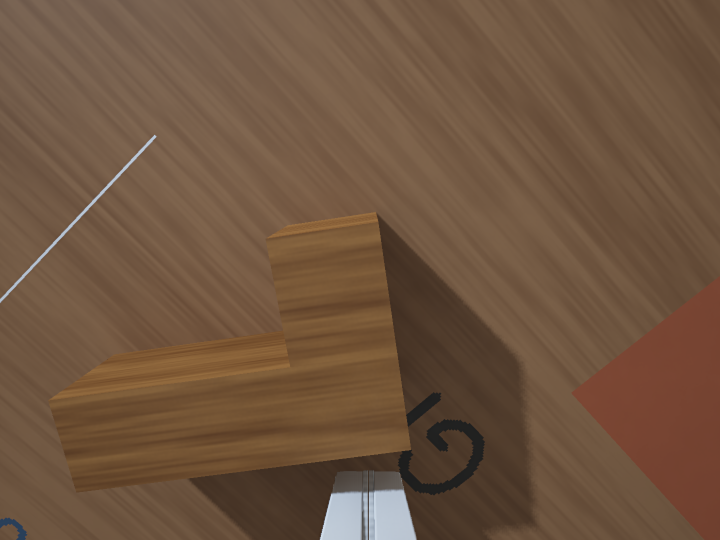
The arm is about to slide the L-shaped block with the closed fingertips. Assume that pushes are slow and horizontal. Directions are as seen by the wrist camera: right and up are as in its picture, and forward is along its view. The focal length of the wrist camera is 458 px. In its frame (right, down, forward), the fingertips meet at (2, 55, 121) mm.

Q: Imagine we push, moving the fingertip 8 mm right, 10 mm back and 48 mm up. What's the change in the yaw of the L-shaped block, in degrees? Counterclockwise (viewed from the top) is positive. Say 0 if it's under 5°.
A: 35

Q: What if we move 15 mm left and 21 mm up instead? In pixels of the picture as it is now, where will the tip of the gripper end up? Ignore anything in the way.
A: (311, 396)

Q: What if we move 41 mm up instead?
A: (368, 319)
